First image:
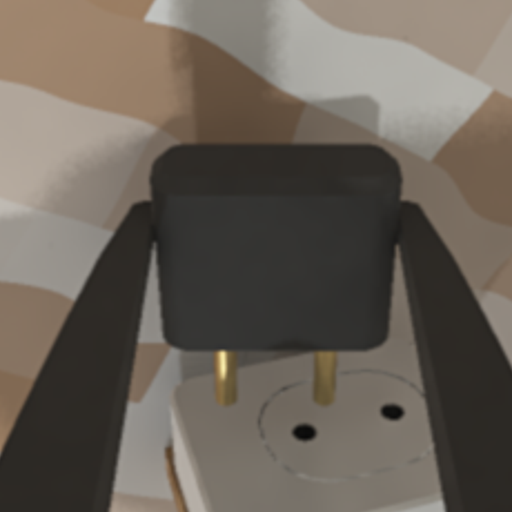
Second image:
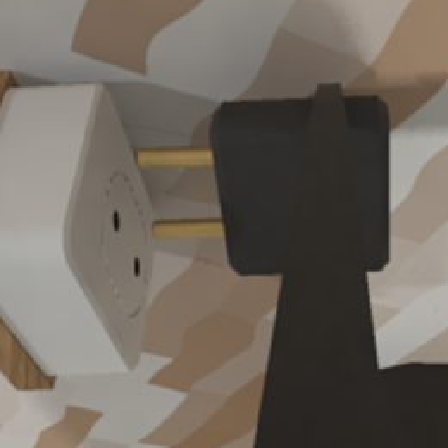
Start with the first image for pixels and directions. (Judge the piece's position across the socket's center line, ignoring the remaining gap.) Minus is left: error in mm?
-14.7 mm
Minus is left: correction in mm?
14.7 mm
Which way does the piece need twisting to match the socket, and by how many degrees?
Counterclockwise, 18°
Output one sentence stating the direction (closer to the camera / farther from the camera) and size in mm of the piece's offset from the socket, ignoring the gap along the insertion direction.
The piece is 2.5 mm closer to the camera.
